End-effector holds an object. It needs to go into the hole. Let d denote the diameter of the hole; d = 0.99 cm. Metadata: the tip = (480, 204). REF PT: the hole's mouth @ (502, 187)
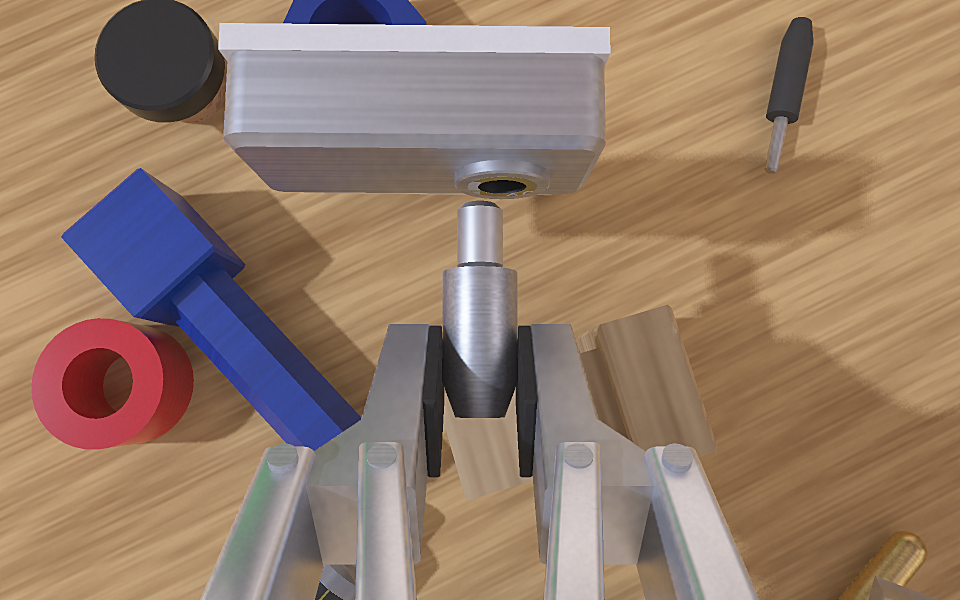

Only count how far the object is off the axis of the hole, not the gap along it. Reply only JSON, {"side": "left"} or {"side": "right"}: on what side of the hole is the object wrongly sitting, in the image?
{"side": "left"}
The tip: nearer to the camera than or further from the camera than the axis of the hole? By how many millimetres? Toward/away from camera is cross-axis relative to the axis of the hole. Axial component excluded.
Further, 1.4 mm
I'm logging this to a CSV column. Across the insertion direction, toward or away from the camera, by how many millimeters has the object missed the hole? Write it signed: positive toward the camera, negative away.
-1.4
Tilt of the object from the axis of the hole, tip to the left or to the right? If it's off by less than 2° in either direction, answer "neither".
neither
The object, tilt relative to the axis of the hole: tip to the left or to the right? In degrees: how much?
0°
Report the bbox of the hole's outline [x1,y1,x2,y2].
[478, 179, 526, 193]
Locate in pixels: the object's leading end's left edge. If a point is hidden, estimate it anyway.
(464, 204)
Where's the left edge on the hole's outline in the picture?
(477, 186)
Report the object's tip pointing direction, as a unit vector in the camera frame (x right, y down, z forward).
[0.00, -0.99, 0.13]
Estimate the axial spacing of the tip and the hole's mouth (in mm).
3.3 mm
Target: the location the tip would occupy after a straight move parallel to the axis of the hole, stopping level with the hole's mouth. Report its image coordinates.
(480, 188)
